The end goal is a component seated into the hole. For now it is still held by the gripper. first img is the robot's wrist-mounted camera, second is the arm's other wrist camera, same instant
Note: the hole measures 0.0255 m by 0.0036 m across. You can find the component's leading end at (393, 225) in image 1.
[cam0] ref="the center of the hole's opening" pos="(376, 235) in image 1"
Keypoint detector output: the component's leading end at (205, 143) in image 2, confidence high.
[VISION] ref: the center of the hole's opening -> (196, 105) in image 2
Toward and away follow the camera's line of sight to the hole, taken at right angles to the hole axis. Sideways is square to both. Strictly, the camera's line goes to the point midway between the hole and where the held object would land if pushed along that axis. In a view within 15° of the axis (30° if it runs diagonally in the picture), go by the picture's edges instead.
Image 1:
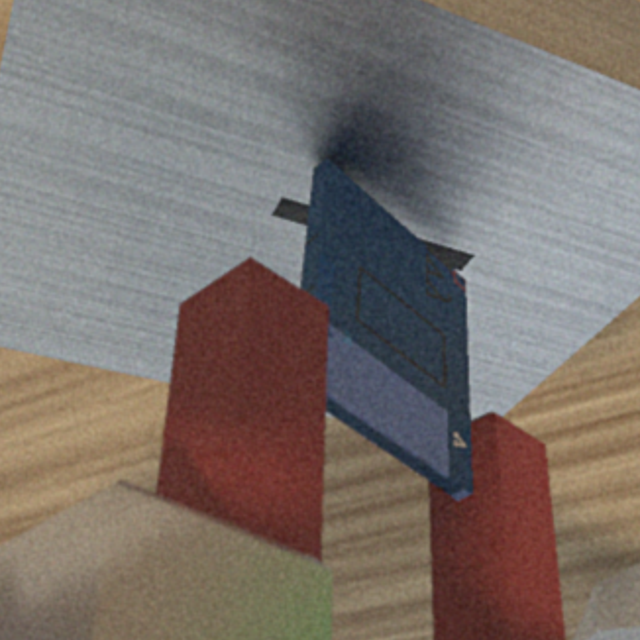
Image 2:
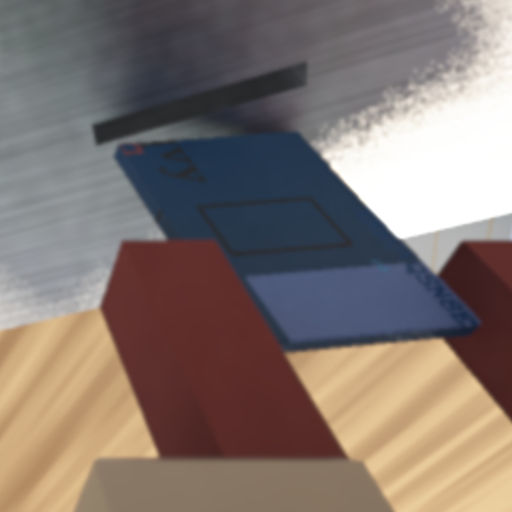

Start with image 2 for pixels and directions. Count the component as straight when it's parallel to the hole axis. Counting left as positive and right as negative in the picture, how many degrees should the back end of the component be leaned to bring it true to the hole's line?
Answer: 4°
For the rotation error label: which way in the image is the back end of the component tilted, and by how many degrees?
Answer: Right, 4°
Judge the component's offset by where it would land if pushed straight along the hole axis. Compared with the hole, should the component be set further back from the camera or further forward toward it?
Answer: Further forward
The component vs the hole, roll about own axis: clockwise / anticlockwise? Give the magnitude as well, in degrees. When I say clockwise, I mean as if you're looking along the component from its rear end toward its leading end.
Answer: 22° clockwise
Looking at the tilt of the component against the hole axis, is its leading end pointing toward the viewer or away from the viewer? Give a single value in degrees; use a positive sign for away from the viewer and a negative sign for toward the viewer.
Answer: -9
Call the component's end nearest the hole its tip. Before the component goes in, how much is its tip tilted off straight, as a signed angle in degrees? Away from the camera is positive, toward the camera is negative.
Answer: -9°
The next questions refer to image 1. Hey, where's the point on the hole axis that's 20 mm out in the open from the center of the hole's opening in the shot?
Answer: (379, 376)
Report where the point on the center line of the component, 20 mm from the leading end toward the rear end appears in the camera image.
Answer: (389, 353)
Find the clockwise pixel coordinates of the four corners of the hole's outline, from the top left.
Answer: (281, 196), (475, 255), (461, 271), (271, 215)
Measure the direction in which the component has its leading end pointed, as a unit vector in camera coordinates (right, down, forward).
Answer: [0.01, -0.78, 0.63]
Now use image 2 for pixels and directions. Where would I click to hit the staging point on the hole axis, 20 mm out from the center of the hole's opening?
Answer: (263, 201)
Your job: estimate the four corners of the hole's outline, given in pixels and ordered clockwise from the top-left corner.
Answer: (91, 124), (307, 61), (307, 85), (95, 146)
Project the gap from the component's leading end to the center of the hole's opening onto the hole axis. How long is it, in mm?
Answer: 2.0 mm
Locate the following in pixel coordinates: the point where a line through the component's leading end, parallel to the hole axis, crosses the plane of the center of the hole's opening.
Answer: (199, 134)
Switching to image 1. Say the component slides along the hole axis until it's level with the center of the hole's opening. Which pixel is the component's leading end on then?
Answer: (393, 212)
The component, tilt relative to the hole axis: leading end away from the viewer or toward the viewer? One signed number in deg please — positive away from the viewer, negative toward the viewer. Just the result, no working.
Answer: 9
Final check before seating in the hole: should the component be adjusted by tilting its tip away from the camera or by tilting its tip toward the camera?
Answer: It should be adjusted by tilting its tip 9° toward the camera.
